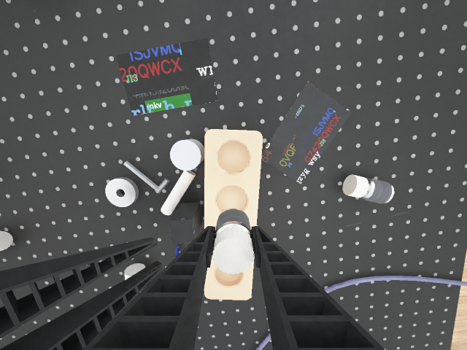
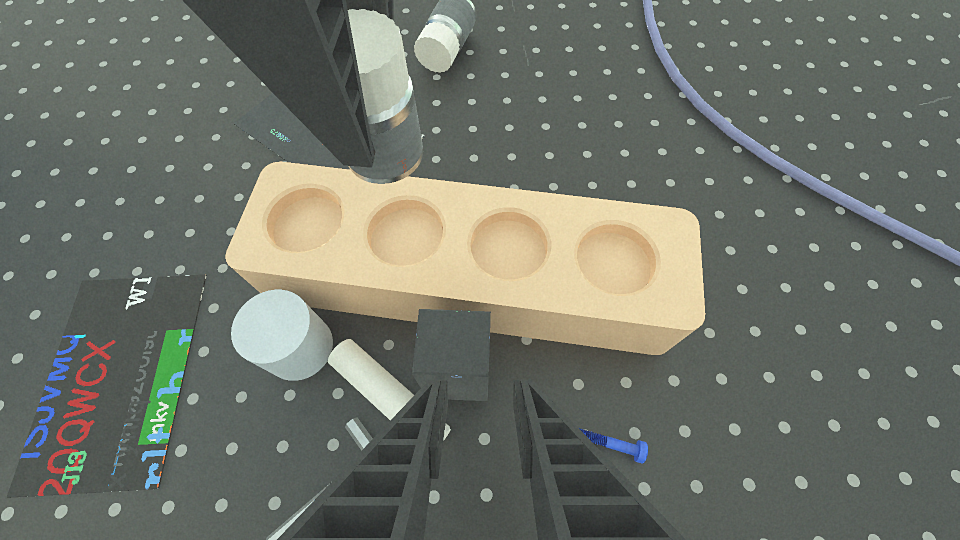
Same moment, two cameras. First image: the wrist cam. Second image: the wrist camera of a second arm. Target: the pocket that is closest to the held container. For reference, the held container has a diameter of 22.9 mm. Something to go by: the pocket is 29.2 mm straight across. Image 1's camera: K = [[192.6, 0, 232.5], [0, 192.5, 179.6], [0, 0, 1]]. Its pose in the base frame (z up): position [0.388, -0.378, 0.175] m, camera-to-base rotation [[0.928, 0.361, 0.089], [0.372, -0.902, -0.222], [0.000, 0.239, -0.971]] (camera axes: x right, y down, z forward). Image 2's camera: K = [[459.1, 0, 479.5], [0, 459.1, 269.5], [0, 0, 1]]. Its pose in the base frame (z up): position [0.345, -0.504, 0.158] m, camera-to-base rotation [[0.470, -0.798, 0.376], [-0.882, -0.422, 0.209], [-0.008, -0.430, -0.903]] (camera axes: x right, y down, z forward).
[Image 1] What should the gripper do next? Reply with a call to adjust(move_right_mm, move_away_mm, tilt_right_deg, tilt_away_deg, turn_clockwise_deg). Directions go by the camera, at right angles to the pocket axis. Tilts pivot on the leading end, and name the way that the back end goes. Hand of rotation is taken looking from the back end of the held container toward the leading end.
adjust(-1.3, -0.6, 0, 0, 0)
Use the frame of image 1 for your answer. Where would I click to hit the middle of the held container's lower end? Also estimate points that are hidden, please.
x=233, y=221
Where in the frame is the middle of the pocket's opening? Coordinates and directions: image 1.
x=231, y=201
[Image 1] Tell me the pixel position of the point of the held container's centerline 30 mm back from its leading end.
x=233, y=245
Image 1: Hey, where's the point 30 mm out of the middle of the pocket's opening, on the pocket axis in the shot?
x=231, y=214
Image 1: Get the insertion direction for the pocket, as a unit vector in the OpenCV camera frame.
[0.00, -0.24, 0.97]
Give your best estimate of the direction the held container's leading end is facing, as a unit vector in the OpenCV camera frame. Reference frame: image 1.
[0.00, -0.24, 0.97]
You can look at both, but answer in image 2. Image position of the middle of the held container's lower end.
x=386, y=156
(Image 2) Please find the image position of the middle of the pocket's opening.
x=404, y=229
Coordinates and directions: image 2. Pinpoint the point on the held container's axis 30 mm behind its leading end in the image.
x=363, y=76
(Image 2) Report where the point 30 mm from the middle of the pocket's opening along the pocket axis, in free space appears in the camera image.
x=390, y=182
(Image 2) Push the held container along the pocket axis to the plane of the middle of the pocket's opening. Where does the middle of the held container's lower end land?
x=406, y=226
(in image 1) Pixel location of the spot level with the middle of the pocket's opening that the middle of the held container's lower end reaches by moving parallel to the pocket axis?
x=233, y=201
